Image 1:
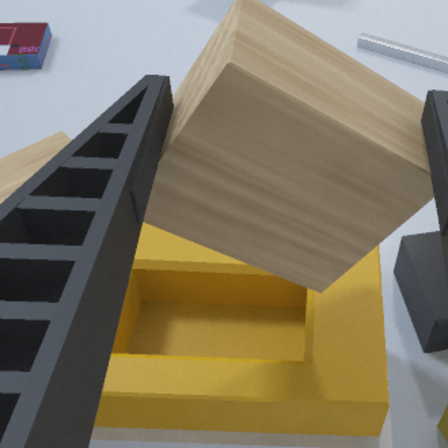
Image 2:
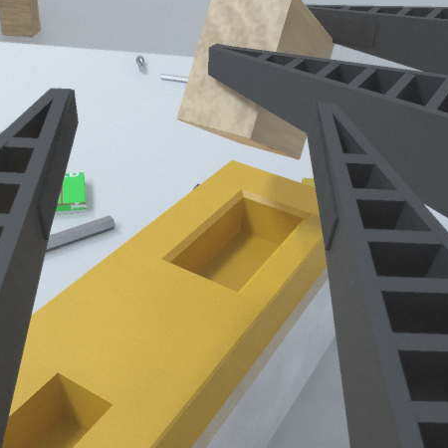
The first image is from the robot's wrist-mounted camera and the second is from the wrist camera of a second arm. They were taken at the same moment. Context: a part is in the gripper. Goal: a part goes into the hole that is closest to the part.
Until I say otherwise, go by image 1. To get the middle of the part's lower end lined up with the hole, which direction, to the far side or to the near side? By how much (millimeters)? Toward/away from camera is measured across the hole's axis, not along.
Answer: Near side, 3.9 mm
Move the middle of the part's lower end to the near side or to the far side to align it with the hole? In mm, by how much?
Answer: Near side, 3.9 mm
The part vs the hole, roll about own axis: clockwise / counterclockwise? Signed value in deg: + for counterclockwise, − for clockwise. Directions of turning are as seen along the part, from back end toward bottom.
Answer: 0.9
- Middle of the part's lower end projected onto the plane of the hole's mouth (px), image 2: (237, 221)
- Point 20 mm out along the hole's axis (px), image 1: (208, 264)
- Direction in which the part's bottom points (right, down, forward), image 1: [-0.58, 0.59, 0.56]
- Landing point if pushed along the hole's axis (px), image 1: (239, 293)
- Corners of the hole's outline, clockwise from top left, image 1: (131, 264), (308, 272), (305, 357), (106, 349)
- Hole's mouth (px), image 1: (213, 308)
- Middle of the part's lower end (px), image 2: (243, 141)
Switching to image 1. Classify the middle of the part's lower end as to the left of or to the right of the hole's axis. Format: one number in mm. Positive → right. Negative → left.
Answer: 7.3
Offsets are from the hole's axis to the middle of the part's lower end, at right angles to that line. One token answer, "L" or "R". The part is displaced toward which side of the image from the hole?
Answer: R
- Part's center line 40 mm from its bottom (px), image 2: (277, 27)
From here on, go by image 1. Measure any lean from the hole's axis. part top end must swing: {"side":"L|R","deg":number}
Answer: {"side":"L","deg":31.1}
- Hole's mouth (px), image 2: (241, 234)
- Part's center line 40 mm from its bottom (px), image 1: (330, 105)
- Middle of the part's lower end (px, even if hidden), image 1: (234, 215)
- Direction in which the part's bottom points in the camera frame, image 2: [-0.28, 0.96, 0.05]
